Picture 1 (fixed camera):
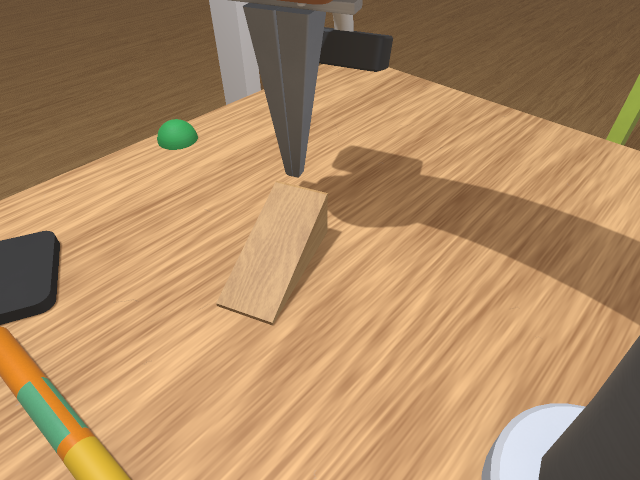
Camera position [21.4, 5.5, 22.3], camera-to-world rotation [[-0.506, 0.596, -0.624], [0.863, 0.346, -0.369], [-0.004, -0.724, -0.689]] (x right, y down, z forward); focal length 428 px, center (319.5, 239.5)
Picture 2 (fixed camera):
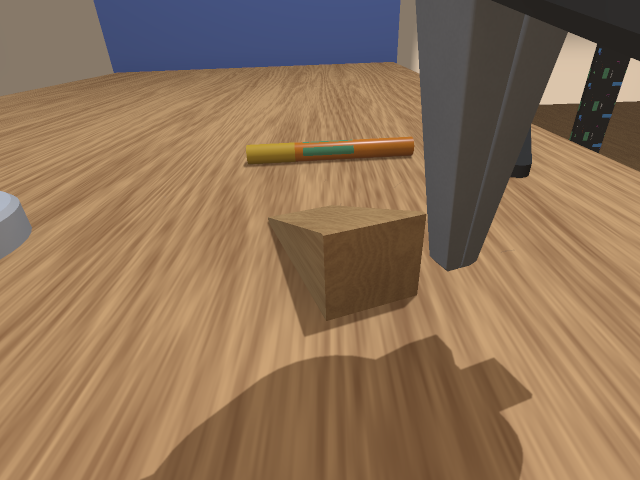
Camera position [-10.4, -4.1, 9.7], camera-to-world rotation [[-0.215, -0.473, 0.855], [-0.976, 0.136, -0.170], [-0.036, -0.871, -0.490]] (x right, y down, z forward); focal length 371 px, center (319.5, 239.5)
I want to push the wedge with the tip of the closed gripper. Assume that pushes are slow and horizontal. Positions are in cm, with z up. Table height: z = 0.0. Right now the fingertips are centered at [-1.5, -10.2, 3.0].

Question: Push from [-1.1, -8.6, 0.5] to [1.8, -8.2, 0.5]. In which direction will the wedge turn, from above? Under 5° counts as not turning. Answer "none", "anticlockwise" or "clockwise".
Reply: none
